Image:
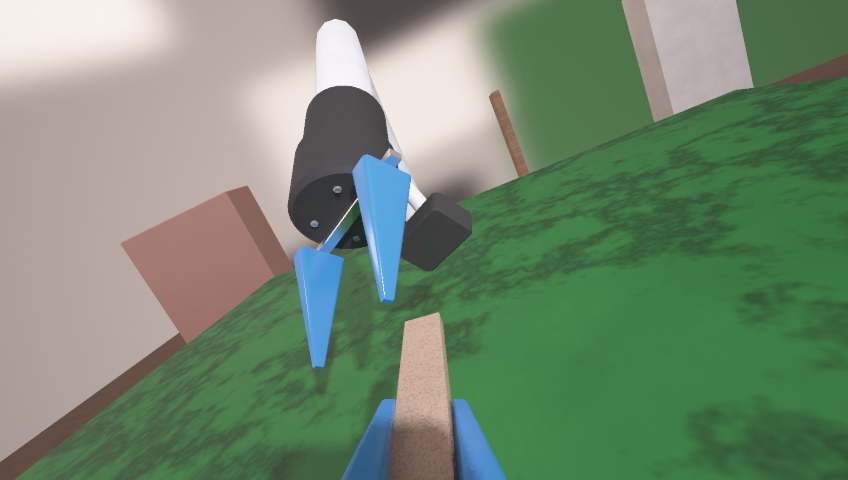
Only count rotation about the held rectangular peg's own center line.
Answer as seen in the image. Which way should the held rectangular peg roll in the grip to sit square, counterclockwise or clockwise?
Clockwise

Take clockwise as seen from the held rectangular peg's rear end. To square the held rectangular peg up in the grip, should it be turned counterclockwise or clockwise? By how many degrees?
17° clockwise

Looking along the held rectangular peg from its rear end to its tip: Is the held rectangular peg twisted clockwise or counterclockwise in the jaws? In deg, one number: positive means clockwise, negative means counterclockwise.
-17
